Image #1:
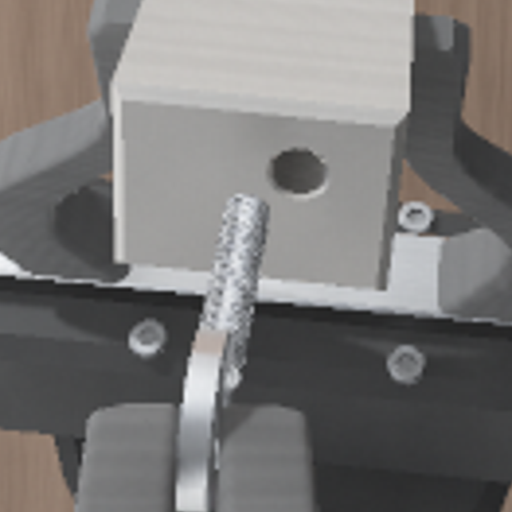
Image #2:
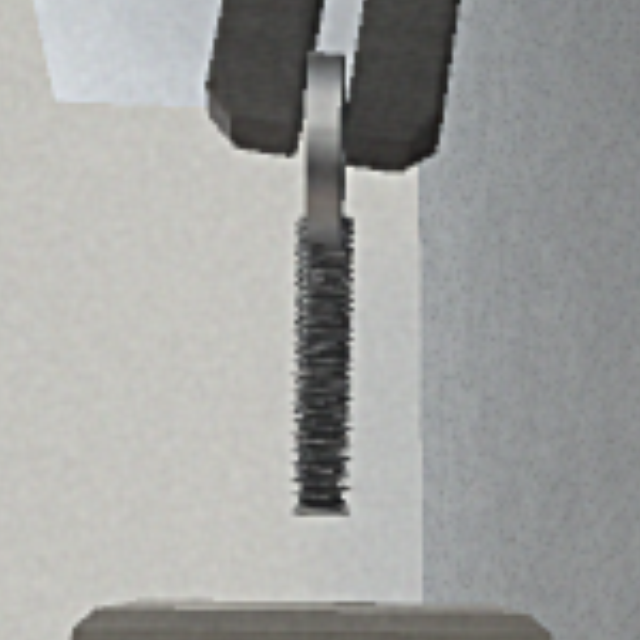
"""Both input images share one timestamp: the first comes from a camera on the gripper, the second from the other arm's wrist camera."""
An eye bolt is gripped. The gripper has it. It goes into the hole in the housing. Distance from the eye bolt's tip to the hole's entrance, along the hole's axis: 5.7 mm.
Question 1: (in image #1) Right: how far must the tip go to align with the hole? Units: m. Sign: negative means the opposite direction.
0.0038
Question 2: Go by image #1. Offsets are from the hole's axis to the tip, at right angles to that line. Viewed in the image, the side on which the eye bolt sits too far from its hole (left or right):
Left
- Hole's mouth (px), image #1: [298, 174]
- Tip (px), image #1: [247, 210]
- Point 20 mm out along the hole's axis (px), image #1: [274, 333]
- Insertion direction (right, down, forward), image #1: [0.09, -0.52, 0.85]
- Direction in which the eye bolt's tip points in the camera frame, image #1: [0.09, -0.52, 0.85]
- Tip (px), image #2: [320, 515]
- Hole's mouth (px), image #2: [379, 605]
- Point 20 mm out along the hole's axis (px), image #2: [383, 294]
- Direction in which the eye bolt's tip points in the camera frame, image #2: [-0.01, 1.00, -0.06]
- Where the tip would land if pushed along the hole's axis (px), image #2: [319, 604]
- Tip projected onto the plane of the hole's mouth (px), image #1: [255, 170]
